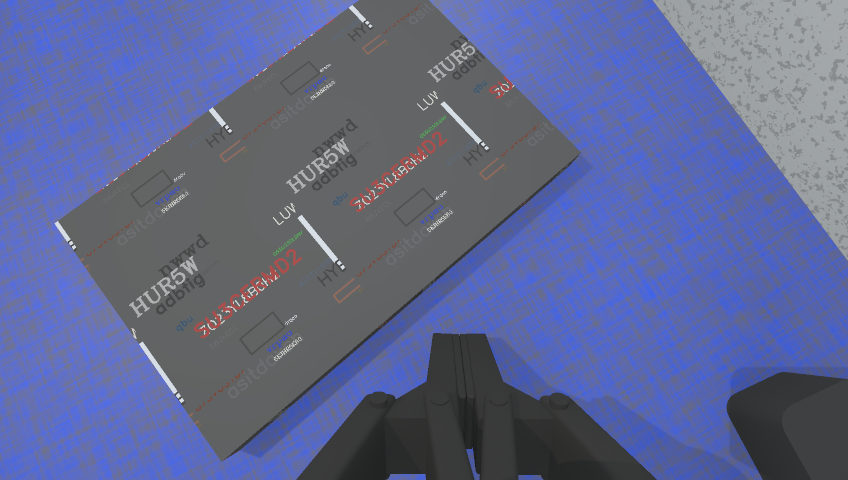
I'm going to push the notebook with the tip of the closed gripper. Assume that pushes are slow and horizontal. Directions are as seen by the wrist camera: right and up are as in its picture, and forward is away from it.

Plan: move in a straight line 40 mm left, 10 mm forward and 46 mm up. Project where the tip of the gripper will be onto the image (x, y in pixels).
(343, 220)

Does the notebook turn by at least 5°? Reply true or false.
false
